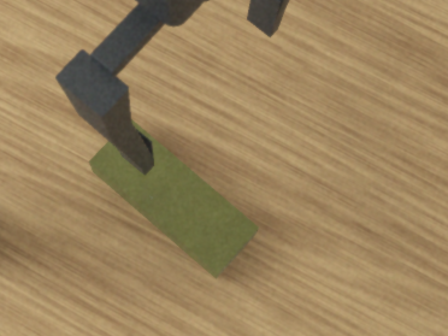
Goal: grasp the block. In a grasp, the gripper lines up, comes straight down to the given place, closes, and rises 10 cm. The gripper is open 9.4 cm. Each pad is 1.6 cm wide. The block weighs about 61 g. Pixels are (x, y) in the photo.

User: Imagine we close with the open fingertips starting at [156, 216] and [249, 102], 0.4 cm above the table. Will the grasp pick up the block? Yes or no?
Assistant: No
